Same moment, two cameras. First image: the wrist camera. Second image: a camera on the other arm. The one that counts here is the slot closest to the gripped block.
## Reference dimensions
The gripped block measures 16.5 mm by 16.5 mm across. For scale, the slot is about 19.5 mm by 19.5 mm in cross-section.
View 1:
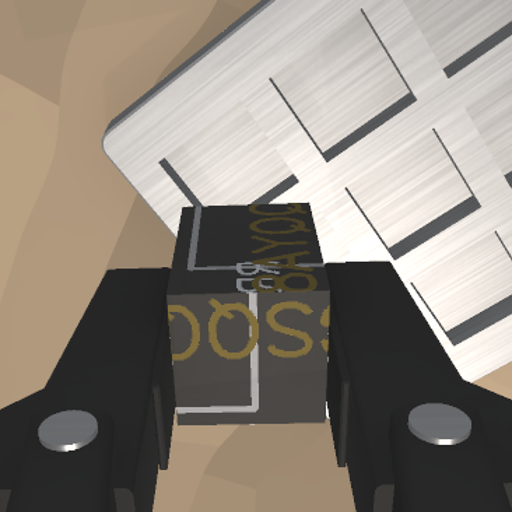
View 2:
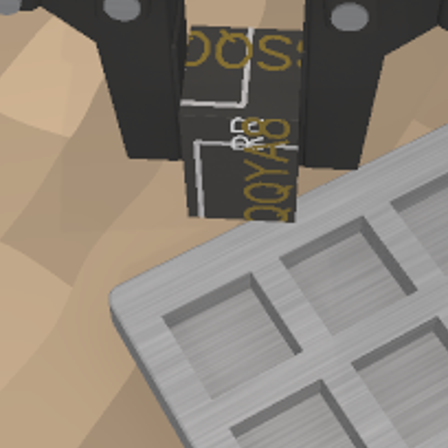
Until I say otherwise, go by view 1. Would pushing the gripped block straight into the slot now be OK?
Not yet. Turn the gripped block 34.3 degrees counterclockwise, as seen from its back end. Shift the gripped block 2.1 mm left and 3.2 mm to the far side. Then slide it straight in.
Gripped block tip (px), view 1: (247, 262)
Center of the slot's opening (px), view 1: (229, 172)
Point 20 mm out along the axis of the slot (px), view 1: (230, 210)
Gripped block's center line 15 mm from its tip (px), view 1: (248, 315)
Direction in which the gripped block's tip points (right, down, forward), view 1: [0.04, -0.50, 0.86]
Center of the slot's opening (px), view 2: (231, 333)
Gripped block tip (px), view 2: (245, 176)
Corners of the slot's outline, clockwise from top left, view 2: (161, 316), (250, 271), (303, 351), (211, 399)
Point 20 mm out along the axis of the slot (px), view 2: (231, 280)
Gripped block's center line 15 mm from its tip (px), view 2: (244, 117)
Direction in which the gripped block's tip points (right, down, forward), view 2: [0.02, 0.58, 0.81]
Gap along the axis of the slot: 47.5 mm
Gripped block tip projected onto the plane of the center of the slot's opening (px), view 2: (244, 318)
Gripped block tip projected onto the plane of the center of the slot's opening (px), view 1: (239, 155)
